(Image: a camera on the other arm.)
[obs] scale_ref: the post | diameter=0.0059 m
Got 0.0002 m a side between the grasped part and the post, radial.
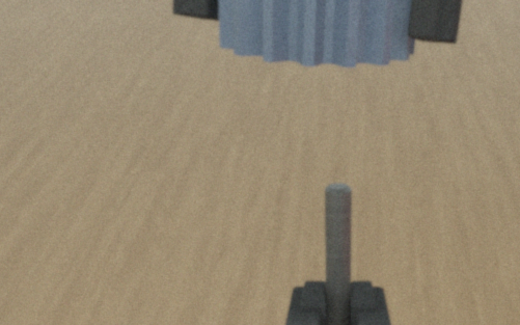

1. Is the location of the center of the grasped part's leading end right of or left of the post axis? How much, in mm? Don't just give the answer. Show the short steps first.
Leading end at (316, 46), post at (338, 185)
Gap along the axis ≈ 28.1 mm
Pushed straight on, it lands at (318, 186)
Its miss has a component of 19.7 px left
Scale that way ≈ 4.67 px/mm
Offset = 19.7 / 4.67 = 4.2 mm
Final answer: Left, 4.2 mm
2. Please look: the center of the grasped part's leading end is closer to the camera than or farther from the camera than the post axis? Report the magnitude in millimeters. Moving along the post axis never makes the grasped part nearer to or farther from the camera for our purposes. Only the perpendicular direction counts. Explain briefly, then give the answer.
Leading end at (316, 46), post at (338, 185)
Gap along the axis ≈ 28.1 mm
Pushed straight on, it lands at (318, 186)
Its miss has a component of 0.5 px closer to the camera
Scale that way ≈ 1.32 px/mm
Offset = 0.5 / 1.32 = 0.4 mm
Final answer: Closer, 0.4 mm
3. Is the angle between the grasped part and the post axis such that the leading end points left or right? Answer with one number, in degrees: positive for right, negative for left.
-3
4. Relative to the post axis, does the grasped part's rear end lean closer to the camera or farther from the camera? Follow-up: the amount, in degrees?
Closer, 4°
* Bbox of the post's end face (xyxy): [328, 183, 348, 188]
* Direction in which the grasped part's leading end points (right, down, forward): [-0.06, 0.86, 0.50]
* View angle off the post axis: 74°
